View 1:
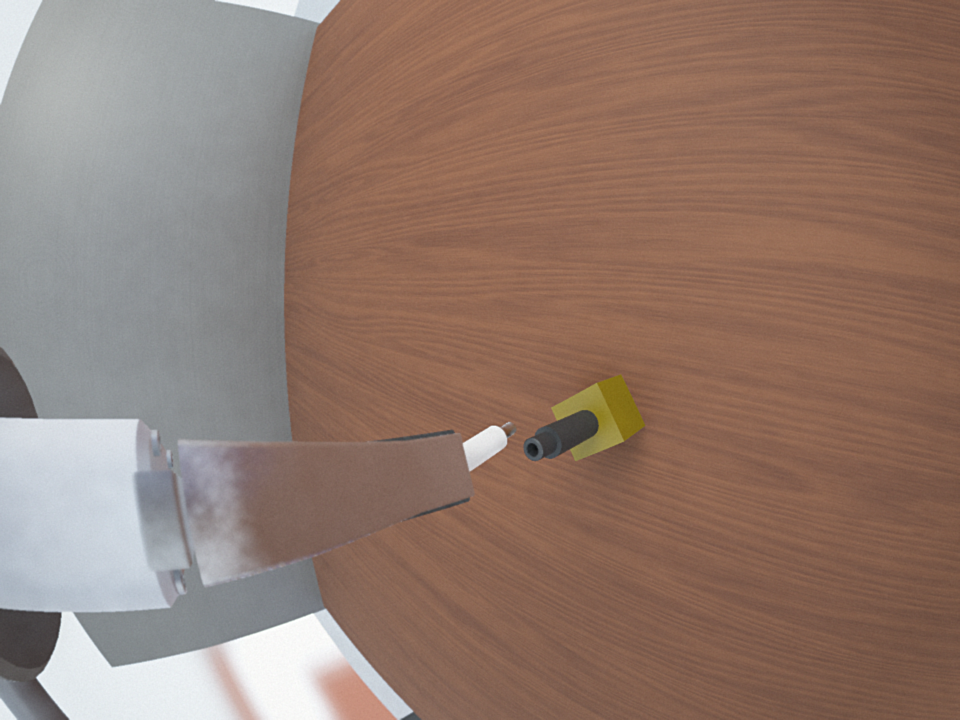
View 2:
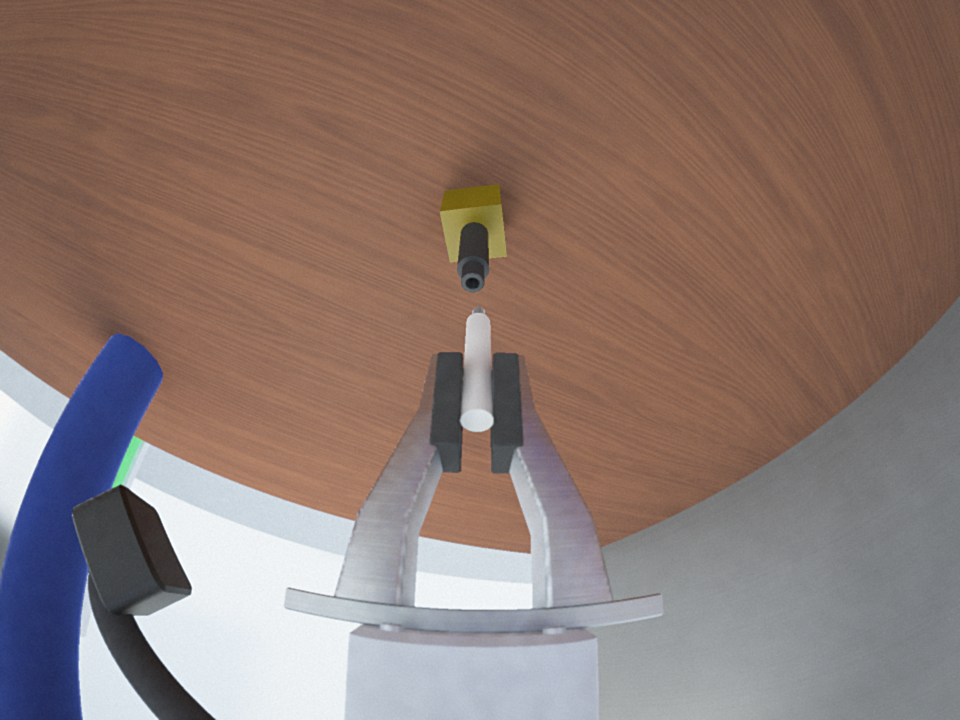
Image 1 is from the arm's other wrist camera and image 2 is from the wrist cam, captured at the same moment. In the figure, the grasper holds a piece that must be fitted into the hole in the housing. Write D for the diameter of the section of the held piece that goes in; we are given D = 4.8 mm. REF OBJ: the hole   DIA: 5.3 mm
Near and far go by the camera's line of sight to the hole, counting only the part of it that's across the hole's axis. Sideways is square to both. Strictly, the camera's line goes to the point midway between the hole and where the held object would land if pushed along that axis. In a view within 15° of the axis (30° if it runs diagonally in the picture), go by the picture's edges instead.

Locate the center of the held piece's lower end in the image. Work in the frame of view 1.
(511, 427)
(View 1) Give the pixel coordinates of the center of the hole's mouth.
(532, 449)
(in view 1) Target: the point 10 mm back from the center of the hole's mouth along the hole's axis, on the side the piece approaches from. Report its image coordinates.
(515, 457)
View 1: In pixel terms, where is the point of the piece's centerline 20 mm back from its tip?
(476, 451)
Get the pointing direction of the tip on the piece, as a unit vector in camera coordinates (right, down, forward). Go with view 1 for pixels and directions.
[0.65, -0.24, 0.72]
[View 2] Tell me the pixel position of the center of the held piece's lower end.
(478, 311)
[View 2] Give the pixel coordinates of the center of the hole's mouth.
(472, 283)
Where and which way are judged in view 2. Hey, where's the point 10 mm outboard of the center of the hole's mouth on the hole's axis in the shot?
(472, 299)
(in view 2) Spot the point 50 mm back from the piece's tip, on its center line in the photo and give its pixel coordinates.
(477, 397)
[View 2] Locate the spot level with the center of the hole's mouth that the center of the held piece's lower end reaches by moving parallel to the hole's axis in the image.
(478, 304)
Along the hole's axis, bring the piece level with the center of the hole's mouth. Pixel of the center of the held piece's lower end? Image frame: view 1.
(519, 425)
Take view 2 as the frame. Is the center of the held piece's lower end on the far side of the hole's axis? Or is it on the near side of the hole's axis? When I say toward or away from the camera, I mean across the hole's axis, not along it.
Far side
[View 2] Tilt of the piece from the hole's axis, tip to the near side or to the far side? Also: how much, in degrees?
Far side, 9.7 degrees
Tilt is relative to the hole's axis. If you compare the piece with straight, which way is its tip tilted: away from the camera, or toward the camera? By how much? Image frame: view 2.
Away from the camera, 9.7 degrees
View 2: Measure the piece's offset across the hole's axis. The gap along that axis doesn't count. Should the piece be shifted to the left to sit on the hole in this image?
Yes
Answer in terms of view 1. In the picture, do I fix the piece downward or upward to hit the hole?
Fix it downward in the picture.
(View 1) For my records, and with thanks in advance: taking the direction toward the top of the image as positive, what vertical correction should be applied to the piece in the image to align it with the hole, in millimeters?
-10.6 mm
